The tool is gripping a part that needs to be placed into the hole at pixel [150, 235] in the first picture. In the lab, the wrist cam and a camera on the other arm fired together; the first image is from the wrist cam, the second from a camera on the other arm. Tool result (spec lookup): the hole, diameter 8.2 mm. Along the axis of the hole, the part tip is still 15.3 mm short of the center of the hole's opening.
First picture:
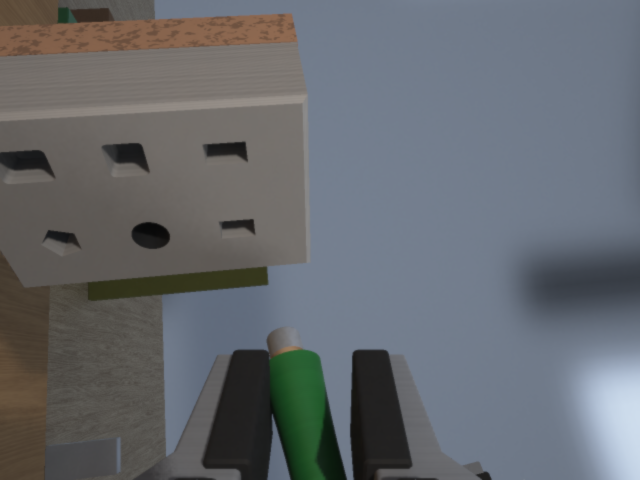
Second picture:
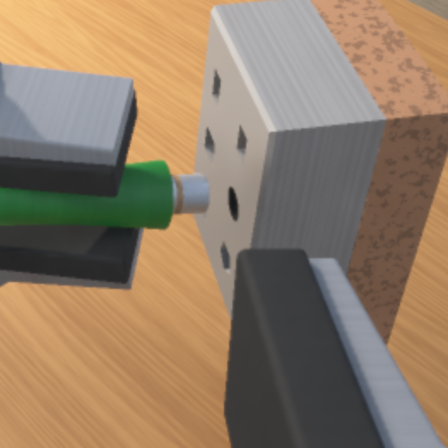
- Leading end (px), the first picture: [282, 336]
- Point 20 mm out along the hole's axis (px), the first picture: [138, 307]
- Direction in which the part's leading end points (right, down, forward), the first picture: [-0.26, -0.69, 0.68]
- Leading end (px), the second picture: [203, 193]
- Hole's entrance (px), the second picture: [233, 203]
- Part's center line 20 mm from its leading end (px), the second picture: [105, 195]
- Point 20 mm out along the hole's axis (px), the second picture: [149, 213]
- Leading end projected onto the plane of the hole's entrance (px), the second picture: [277, 185]
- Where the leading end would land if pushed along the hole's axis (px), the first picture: [278, 286]

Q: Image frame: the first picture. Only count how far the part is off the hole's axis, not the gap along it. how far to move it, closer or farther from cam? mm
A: closer, 16 mm

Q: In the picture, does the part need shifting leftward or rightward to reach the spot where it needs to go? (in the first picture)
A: It needs shifting leftward.

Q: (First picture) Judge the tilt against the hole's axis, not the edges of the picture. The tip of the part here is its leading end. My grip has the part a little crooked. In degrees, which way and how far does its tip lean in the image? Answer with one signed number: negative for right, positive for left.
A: 8.1°

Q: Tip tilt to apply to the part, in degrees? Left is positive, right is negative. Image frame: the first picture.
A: -8.1°

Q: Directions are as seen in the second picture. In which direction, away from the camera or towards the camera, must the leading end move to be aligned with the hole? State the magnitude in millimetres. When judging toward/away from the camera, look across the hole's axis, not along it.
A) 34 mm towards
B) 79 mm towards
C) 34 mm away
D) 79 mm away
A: C

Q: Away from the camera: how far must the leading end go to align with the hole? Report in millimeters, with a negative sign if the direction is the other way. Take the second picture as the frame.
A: 34
